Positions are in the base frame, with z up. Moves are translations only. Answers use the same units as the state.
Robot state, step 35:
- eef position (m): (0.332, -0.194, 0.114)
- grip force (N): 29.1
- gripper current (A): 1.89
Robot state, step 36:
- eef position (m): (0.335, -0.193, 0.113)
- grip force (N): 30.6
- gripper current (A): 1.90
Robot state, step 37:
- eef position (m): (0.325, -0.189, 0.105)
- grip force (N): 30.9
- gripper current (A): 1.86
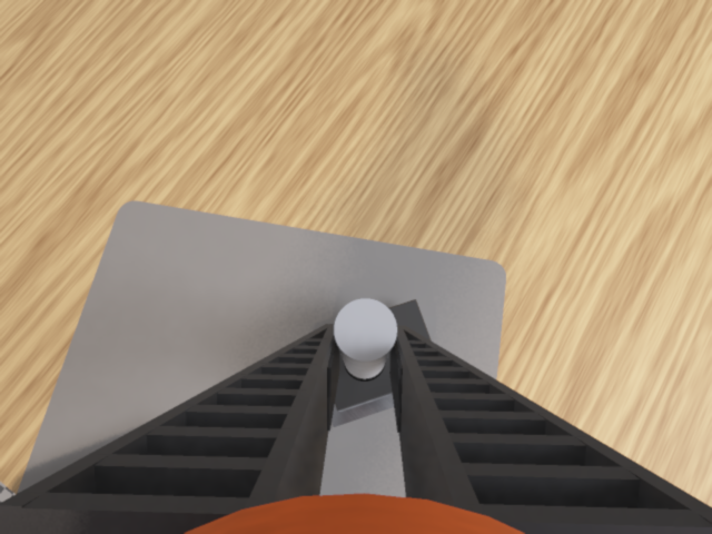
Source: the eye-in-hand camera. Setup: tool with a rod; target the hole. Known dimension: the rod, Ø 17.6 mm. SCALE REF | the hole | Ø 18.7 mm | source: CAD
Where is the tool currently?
(0.325, -0.189, 0.105)
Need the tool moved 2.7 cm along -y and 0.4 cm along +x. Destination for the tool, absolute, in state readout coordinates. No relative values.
(0.329, -0.216, 0.105)
